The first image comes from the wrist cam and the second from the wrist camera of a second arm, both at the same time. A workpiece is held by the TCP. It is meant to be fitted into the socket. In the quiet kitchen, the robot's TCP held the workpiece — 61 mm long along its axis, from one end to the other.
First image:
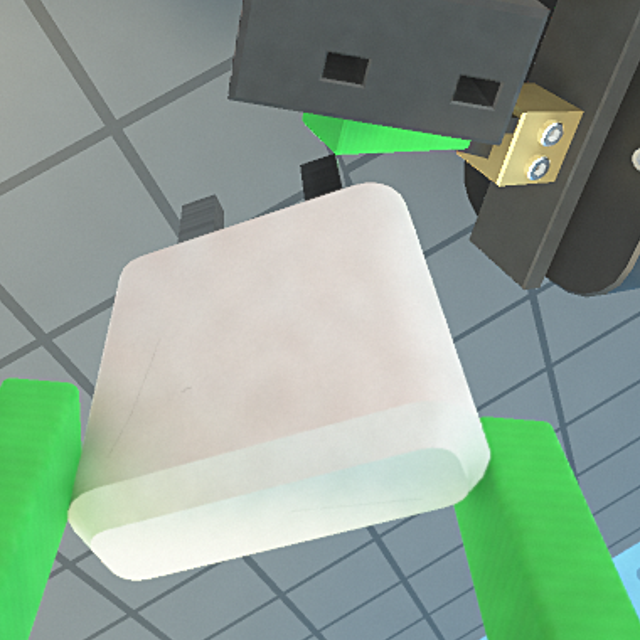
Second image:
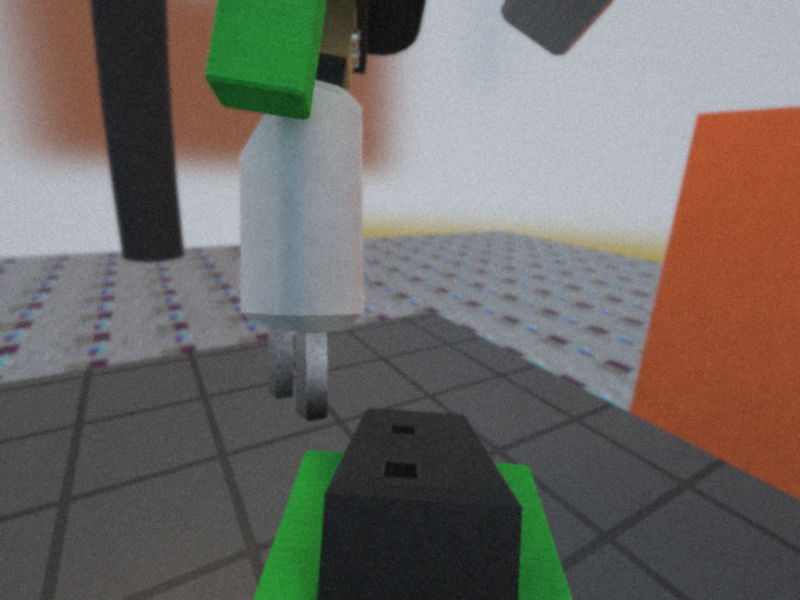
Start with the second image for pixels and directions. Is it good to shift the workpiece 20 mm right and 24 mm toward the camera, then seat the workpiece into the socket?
No. Swing the workpiece's tail end 4° right and 2° away from the camera, pivoting on its tip. Roll it 32° clockwise, as seen from its tail end. Then make that move, and push it straight in.
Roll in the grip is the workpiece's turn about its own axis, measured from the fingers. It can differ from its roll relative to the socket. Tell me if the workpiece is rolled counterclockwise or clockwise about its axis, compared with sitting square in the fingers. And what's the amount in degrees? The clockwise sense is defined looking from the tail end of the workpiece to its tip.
counterclockwise, 25°
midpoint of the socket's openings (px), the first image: (411, 80)
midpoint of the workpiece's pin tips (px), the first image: (261, 187)
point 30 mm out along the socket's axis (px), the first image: (454, 166)
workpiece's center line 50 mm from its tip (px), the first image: (271, 430)
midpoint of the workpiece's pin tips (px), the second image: (294, 405)
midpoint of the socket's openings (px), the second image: (402, 444)
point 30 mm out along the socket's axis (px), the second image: (413, 263)
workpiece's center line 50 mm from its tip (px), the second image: (292, 172)
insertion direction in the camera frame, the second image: [-0.06, 1.00, -0.05]
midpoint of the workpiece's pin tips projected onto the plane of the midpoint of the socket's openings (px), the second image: (294, 409)
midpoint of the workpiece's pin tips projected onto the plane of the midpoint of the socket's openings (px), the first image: (261, 184)
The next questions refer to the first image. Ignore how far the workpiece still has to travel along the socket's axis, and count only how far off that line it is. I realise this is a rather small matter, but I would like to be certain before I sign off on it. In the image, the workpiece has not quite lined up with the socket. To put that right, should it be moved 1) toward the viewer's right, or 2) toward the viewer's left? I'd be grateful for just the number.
1
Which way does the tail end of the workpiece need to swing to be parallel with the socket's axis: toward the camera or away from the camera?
toward
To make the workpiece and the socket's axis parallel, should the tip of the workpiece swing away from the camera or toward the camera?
away
